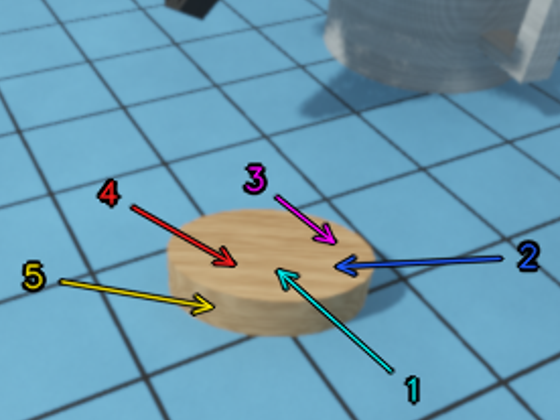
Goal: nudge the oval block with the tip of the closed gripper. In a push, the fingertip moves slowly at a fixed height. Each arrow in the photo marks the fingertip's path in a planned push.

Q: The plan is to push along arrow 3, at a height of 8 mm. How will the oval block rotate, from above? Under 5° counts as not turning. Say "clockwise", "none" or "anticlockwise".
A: clockwise
